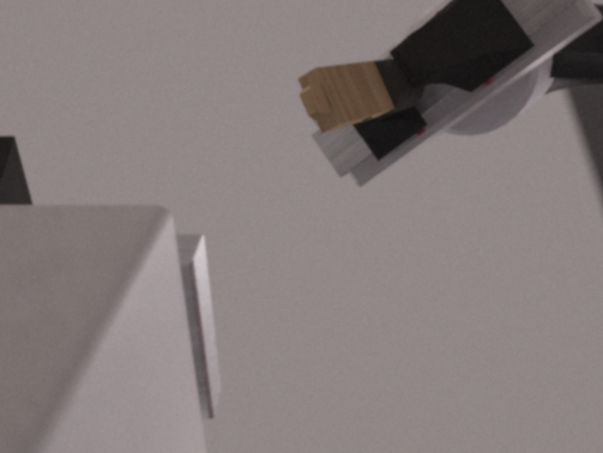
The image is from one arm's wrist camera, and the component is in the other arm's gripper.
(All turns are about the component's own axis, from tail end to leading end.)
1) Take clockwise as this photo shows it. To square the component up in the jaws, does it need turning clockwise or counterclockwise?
counterclockwise
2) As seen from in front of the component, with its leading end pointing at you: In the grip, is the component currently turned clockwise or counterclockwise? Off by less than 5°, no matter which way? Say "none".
clockwise
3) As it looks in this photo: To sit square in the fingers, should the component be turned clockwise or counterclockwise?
counterclockwise
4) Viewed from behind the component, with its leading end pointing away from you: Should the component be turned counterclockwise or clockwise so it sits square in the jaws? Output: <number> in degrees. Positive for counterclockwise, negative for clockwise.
-11
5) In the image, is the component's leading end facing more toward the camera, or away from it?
toward
